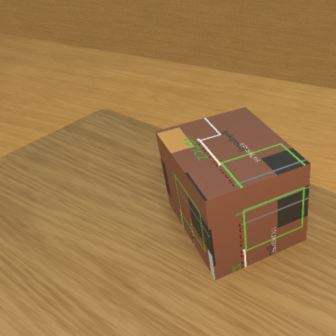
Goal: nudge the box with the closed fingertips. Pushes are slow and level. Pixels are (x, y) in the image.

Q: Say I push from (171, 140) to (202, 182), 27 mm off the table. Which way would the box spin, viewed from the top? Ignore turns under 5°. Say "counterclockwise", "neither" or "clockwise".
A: counterclockwise
